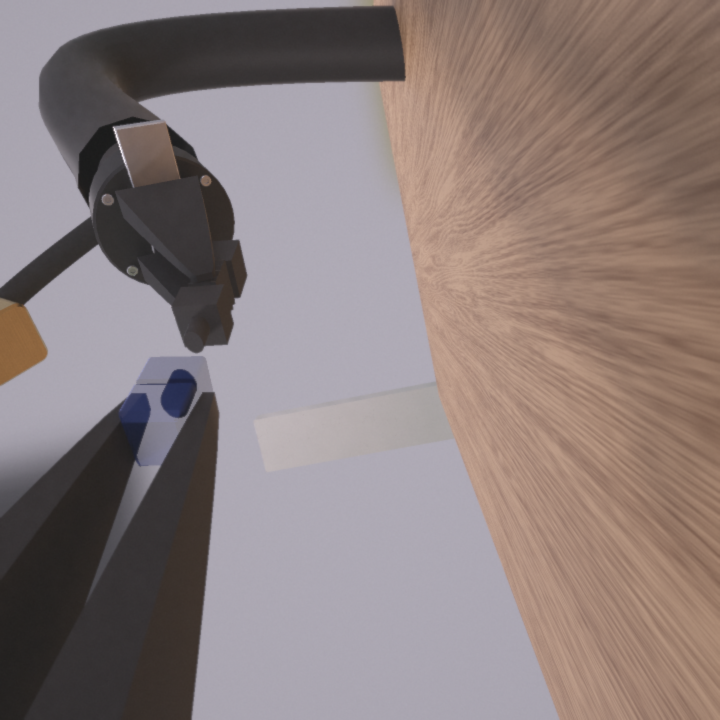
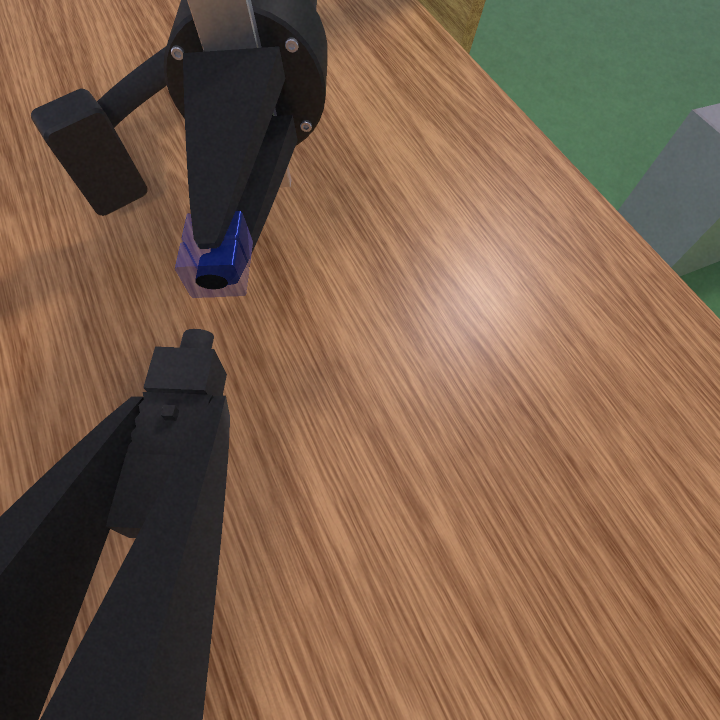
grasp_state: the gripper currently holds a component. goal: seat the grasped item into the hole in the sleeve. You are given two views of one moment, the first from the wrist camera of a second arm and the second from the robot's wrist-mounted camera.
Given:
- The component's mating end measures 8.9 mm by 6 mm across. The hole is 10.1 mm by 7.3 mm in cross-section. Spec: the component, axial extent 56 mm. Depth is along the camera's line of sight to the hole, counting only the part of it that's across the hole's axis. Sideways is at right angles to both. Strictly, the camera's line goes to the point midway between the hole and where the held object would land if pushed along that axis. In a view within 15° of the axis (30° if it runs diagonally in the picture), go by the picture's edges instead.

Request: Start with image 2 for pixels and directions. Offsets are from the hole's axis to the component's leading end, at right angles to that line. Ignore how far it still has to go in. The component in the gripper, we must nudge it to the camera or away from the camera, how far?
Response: Away from the camera, 2.3 mm.
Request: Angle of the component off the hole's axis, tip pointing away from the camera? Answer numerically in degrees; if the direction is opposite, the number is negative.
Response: -1.2
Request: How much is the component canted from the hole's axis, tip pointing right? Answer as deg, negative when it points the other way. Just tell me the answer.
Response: 2.9
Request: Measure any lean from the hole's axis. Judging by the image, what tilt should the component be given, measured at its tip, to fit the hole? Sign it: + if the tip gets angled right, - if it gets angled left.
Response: -2.9°
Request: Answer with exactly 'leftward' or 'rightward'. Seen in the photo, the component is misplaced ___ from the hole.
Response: leftward
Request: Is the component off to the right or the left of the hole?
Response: It's off to the left.
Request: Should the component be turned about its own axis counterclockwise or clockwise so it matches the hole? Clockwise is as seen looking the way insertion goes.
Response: counterclockwise
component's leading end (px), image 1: [193, 342]
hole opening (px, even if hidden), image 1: [183, 383]
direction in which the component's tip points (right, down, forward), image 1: [0.01, 0.62, -0.78]
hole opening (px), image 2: [211, 282]
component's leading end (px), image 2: [199, 334]
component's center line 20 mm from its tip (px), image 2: [183, 397]
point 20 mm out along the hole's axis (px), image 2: [202, 336]
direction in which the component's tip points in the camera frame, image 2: [0.05, -0.87, 0.49]
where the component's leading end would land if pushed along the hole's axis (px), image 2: [209, 277]
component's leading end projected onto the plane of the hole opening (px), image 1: [174, 383]
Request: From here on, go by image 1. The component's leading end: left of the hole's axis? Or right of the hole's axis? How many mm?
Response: 2.1 mm left
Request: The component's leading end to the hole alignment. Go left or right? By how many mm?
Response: 2.1 mm right
